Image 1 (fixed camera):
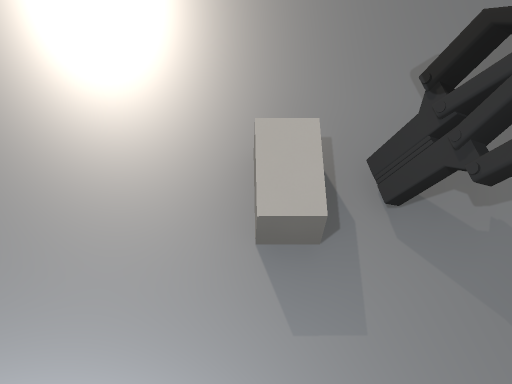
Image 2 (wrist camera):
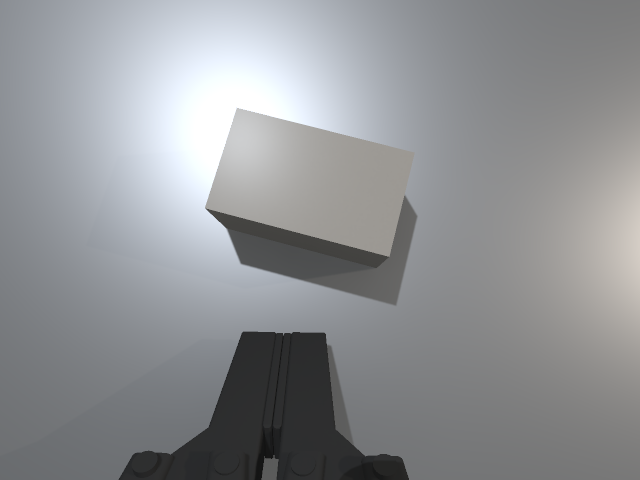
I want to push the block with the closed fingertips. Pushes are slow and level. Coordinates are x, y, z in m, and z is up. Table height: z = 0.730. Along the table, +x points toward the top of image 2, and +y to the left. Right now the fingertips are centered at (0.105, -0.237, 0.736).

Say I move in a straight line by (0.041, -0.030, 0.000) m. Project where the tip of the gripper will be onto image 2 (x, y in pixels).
(388, 203)

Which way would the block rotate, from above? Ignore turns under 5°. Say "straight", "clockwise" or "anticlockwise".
anticlockwise

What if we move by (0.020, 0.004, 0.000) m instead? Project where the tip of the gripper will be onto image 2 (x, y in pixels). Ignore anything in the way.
(272, 274)

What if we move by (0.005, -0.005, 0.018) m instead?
(301, 330)

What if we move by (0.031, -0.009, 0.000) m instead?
(318, 234)

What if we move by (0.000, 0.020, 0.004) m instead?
(207, 348)
